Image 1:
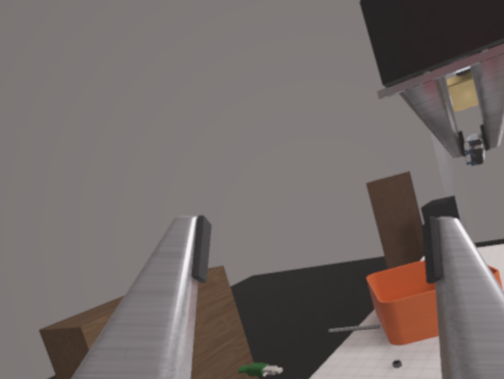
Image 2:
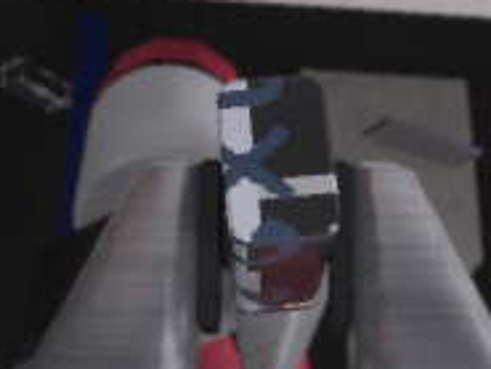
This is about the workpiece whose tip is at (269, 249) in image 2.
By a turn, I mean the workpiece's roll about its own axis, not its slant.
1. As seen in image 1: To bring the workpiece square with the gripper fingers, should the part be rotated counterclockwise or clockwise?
Counterclockwise
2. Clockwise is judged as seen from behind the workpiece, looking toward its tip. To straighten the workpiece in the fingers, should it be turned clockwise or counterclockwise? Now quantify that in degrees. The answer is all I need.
Clockwise, 6°
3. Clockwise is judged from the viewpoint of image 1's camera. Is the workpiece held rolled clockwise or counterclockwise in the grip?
Clockwise
